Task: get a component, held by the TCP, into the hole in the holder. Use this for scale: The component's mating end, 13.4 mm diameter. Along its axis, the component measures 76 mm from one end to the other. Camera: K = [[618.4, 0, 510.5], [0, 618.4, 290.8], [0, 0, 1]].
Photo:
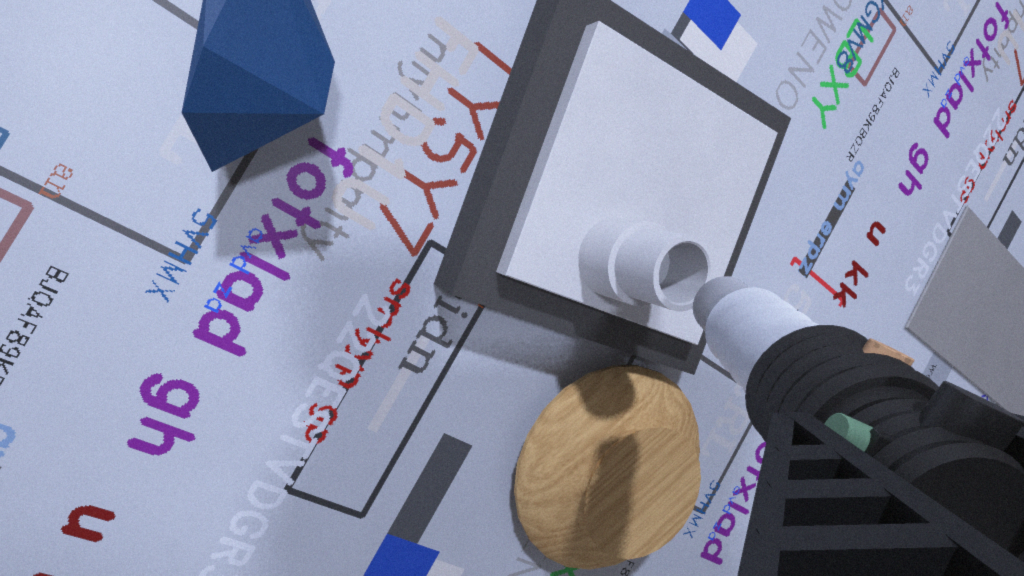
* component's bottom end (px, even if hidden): x=722, y=304
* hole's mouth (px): x=685, y=273
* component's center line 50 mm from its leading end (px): x=834, y=408
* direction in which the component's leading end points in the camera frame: [0.00, -0.28, 0.96]
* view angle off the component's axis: 25°
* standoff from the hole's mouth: 18 mm
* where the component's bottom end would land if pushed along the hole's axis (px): x=670, y=290
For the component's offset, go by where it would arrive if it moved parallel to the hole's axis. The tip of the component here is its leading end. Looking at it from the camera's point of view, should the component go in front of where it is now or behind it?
behind
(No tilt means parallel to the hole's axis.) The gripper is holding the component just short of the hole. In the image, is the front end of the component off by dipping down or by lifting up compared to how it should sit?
up
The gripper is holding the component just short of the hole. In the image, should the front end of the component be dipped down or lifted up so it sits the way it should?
down
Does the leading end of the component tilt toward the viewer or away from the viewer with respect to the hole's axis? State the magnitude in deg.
away, 22°
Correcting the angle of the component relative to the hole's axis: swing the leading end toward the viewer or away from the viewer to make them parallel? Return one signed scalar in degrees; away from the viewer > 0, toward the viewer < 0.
-22
